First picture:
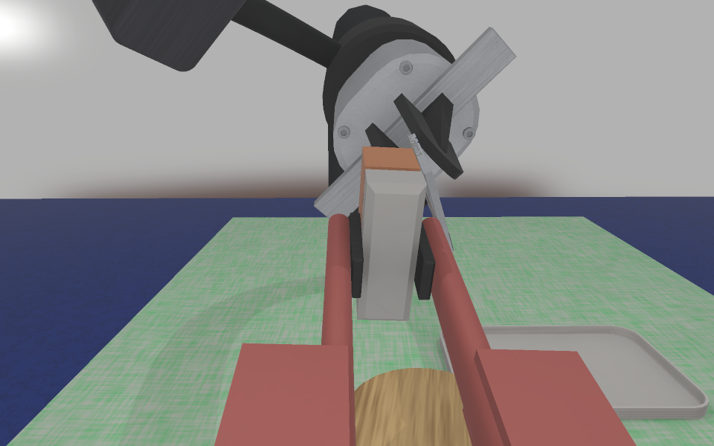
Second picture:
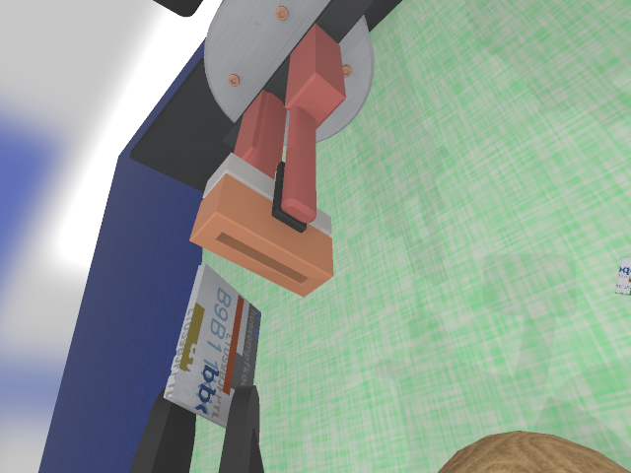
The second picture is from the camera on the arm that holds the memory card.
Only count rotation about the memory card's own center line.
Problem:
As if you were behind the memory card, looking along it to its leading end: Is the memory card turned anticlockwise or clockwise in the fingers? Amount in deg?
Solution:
28° anticlockwise
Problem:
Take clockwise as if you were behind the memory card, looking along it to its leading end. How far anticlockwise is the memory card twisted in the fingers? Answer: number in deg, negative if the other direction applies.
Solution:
28
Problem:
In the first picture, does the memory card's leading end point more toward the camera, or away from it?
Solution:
toward
